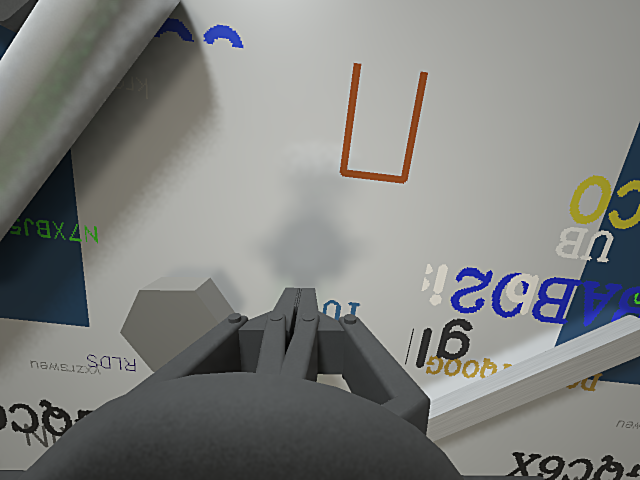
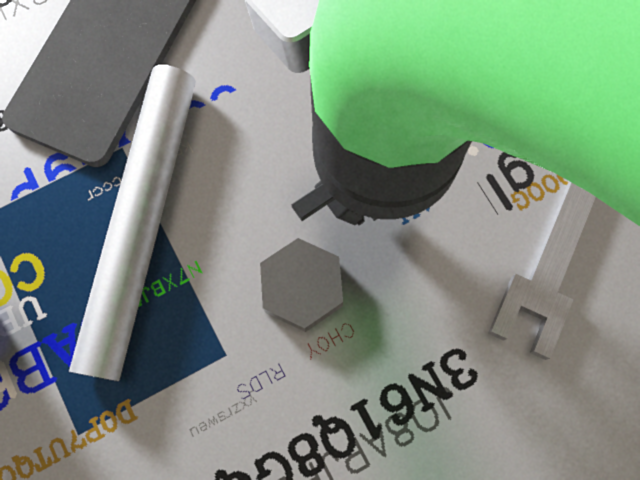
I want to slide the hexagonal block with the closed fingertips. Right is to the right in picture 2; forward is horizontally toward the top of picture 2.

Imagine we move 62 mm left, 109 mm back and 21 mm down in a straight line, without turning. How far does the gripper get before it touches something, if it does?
About 34 mm
